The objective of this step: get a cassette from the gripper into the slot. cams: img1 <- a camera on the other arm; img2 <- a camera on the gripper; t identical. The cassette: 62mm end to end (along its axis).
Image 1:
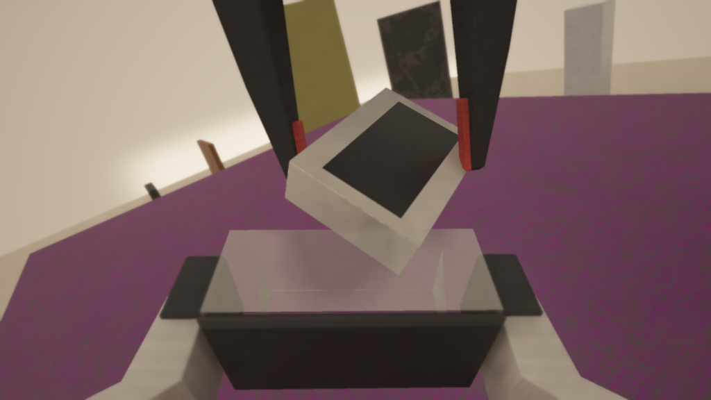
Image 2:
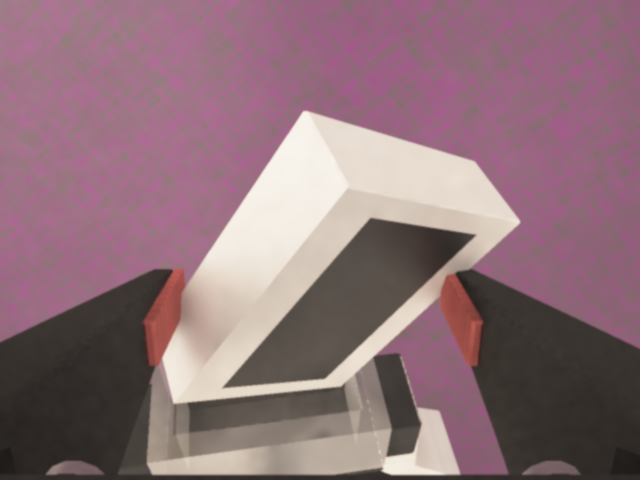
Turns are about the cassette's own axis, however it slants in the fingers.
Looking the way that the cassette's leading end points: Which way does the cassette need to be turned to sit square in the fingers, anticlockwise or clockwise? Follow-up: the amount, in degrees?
clockwise, 25 degrees
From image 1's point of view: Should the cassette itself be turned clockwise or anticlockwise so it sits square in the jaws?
anticlockwise
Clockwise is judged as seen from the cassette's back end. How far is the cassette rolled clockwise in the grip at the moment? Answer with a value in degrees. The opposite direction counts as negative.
-25
